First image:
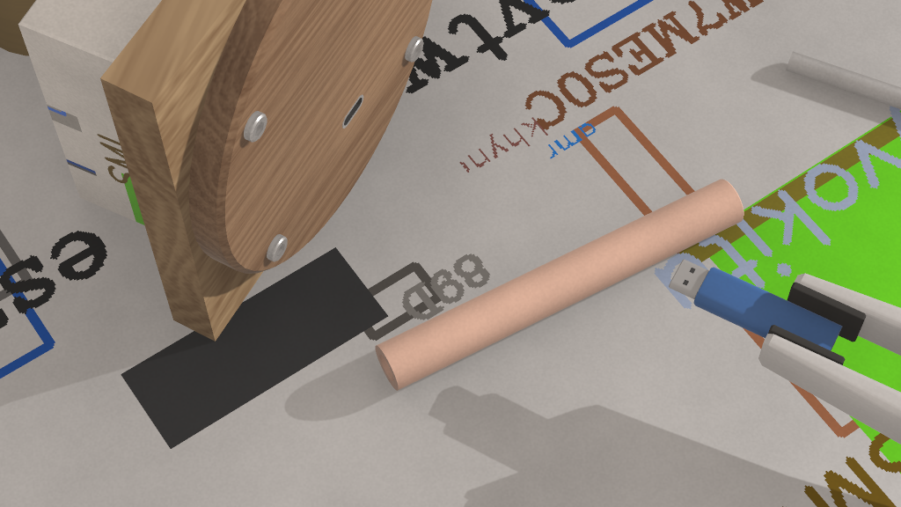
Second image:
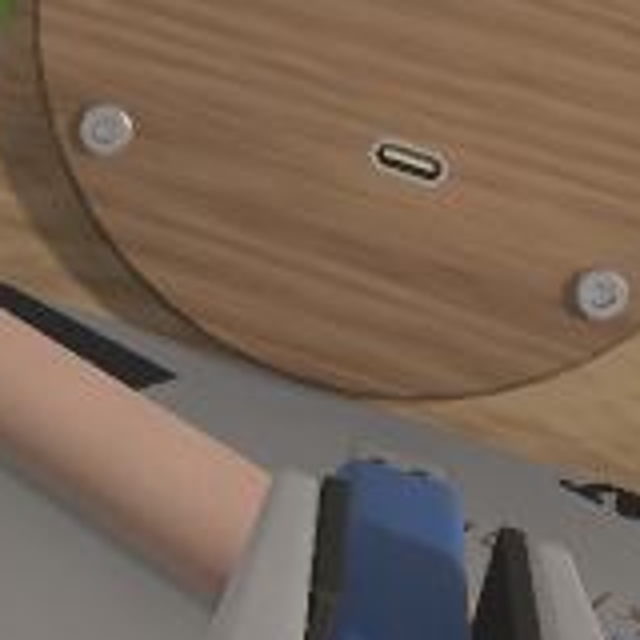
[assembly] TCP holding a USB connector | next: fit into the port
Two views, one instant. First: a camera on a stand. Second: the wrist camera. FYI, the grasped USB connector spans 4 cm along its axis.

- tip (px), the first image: [675, 273]
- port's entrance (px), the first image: [352, 111]
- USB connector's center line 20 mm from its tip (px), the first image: [753, 308]
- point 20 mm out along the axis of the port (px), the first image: [423, 144]
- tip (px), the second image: [394, 466]
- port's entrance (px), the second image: [409, 161]
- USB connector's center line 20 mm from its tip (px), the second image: [394, 572]
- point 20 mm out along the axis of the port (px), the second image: [410, 197]
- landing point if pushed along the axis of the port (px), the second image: [396, 208]
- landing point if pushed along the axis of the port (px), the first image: [355, 124]
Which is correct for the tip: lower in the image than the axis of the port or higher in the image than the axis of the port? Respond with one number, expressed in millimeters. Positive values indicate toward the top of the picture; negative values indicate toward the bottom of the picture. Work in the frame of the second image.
-6.1
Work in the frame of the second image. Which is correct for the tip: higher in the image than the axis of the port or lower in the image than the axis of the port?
lower
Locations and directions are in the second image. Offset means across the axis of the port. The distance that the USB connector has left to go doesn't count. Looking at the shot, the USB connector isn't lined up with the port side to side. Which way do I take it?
Right
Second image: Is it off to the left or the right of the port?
left
